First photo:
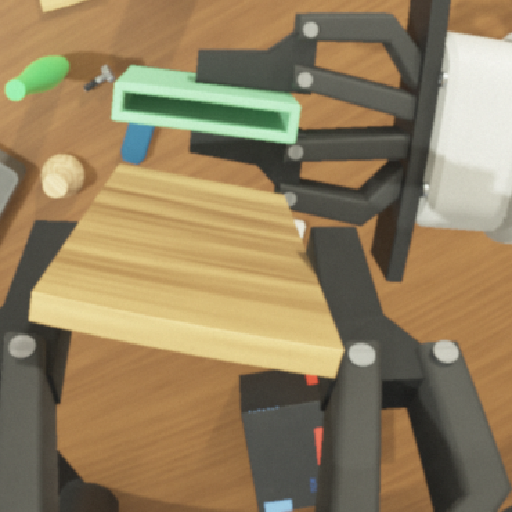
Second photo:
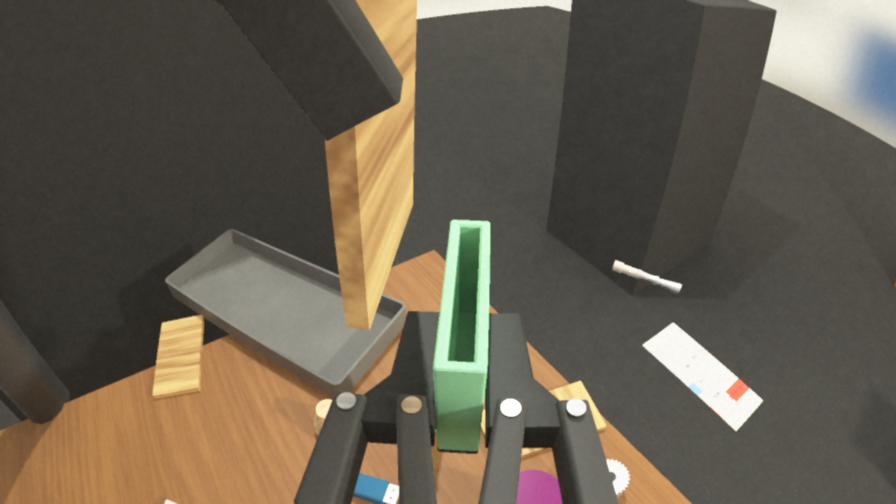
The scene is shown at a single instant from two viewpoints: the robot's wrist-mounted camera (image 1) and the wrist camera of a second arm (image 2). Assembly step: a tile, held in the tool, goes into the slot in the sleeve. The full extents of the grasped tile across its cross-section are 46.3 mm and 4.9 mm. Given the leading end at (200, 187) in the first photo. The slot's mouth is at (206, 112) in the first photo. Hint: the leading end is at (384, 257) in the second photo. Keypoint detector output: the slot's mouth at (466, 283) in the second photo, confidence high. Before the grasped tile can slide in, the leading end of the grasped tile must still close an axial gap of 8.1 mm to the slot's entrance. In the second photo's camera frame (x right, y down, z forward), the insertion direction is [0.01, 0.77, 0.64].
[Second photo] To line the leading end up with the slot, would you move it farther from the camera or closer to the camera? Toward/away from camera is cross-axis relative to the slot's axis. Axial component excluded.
closer

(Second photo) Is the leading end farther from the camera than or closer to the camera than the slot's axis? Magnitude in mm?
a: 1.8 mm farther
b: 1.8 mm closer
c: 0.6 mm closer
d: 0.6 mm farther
a

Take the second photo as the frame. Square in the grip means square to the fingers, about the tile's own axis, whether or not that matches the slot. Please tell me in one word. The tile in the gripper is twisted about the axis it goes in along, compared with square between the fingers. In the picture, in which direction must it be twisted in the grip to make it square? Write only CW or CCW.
CCW

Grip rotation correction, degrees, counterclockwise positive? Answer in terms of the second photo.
+10°

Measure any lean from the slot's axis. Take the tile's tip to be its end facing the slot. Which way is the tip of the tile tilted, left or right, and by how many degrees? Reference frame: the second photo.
Left, 3 degrees

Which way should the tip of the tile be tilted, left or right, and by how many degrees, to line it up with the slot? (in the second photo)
Right, 3 degrees

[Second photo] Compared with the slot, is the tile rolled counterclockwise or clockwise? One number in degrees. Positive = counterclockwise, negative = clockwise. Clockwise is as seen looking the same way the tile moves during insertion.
-3

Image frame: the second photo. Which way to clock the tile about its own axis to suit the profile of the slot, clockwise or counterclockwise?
counterclockwise
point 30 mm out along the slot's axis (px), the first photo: (206, 136)
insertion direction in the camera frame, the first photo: [0.07, -0.26, 0.96]
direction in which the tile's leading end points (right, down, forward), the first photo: [0.09, -0.20, 0.98]
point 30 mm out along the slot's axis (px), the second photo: (468, 177)
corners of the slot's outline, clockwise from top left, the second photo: (459, 225), (480, 226), (474, 361), (446, 359)
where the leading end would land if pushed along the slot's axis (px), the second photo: (387, 282)
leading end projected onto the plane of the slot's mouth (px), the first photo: (200, 179)

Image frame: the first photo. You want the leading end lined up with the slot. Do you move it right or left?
right

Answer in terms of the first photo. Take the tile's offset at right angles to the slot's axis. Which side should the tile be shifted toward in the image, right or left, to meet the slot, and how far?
Right, 1.2 mm

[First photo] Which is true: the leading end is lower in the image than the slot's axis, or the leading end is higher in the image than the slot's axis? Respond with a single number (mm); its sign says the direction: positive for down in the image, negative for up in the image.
+19.5

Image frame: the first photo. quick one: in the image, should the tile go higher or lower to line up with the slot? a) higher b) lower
a
